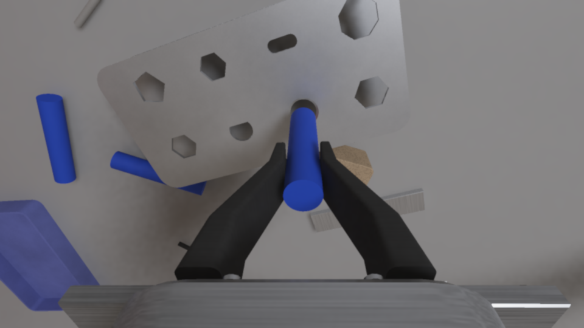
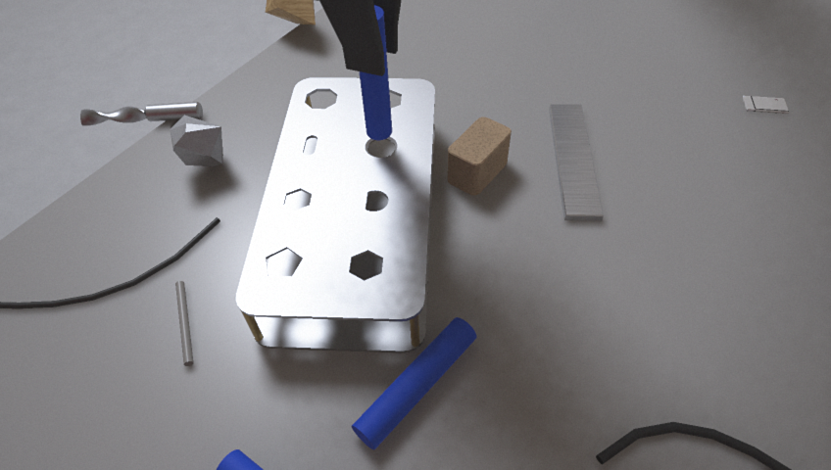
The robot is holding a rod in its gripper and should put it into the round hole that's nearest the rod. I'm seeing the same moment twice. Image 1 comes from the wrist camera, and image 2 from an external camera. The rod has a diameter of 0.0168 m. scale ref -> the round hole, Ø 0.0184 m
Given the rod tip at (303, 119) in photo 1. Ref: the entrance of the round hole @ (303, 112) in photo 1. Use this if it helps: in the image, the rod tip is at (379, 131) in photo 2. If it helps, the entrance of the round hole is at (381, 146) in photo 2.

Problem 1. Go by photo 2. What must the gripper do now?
It's lined up and straight, so slide it straight in.
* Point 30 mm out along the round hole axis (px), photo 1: (303, 130)
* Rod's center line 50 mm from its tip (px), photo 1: (303, 157)
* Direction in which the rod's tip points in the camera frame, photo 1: [0.03, -0.53, 0.85]
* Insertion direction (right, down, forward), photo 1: [0.03, -0.53, 0.85]
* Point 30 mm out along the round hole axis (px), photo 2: (377, 110)
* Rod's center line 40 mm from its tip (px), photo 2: (374, 79)
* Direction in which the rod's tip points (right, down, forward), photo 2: [0.03, 0.62, 0.79]
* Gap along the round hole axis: 13.1 mm
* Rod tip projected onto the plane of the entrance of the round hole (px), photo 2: (380, 146)
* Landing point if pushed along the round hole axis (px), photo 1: (303, 112)
